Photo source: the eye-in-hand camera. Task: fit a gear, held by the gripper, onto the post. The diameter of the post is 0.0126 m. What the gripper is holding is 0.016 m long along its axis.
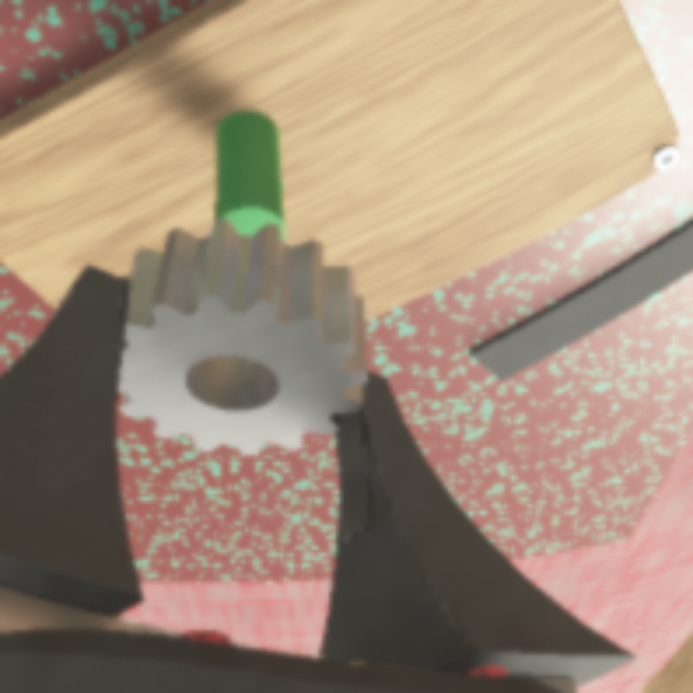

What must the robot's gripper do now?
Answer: Swing the gear's tail end 5° right, pivoting on its leading end. Move the gear 2 mm right and 2 mm away from the camera. Then slide it straight on.
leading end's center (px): (240, 307)
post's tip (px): (249, 234)
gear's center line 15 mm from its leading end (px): (232, 380)
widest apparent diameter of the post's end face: 72 px
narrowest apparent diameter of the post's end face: 50 px
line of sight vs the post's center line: 45°
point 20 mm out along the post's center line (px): (251, 320)
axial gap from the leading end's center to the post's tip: 19 mm
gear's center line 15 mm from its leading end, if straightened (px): (241, 382)
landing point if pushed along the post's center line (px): (239, 224)
